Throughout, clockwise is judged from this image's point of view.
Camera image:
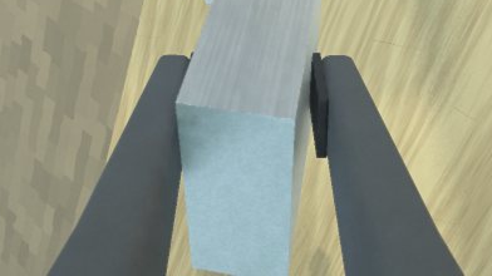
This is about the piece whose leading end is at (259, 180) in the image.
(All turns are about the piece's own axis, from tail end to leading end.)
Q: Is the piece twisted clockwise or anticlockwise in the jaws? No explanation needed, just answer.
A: Clockwise
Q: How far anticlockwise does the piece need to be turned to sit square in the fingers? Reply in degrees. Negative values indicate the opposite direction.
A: 10
